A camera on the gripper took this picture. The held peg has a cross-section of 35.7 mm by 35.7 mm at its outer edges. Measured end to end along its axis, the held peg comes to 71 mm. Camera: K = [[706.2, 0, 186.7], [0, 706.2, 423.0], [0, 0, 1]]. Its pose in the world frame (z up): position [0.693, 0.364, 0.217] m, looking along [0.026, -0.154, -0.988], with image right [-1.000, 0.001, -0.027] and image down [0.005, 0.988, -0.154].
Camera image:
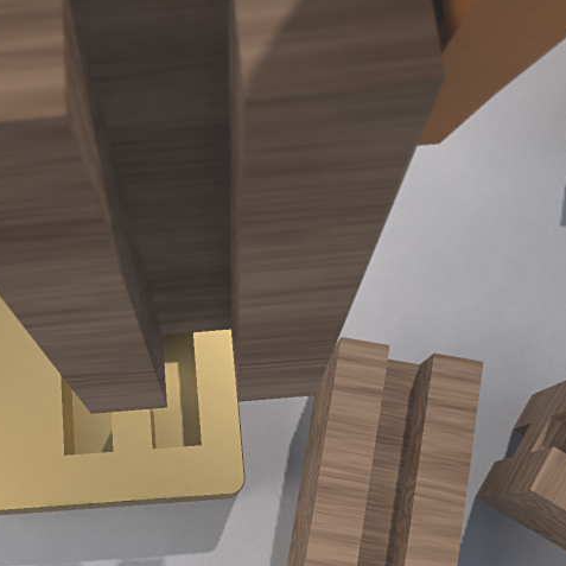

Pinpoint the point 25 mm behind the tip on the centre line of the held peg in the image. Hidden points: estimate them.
(184, 223)
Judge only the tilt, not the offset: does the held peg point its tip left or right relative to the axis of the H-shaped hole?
right
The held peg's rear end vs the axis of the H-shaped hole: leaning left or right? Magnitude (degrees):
left, 2.1 degrees
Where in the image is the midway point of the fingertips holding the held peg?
(164, 104)
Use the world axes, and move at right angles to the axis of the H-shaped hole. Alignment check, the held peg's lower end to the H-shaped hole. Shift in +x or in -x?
+x
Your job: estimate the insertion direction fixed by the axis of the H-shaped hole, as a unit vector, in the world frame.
[0.00, 0.00, -1.00]
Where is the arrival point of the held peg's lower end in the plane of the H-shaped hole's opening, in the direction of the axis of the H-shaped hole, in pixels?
(198, 390)
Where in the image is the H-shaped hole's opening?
(128, 383)
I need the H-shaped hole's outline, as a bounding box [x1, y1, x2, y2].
[59, 312, 200, 455]
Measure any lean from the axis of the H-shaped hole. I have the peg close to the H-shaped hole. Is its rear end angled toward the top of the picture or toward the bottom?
Top
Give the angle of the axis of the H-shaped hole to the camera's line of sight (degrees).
13.6 degrees
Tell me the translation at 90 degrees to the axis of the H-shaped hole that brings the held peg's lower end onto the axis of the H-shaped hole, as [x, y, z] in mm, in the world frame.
[18.8, -2.0, 0.0]
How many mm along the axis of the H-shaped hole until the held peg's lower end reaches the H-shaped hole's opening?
Can't tell exactly from nearly end-on: roughly 60 to 80 mm. A look from the side would settle it.
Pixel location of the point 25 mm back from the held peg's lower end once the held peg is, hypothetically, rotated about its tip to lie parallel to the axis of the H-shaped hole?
(191, 238)
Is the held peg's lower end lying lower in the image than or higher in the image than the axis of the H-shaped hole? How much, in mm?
lower, 2.0 mm
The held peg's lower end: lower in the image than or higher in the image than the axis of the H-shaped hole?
lower
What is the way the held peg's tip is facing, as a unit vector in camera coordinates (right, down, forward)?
[0.06, 0.24, 0.97]
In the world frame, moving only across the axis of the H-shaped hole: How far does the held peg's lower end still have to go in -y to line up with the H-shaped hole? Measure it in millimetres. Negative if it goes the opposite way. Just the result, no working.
2.0
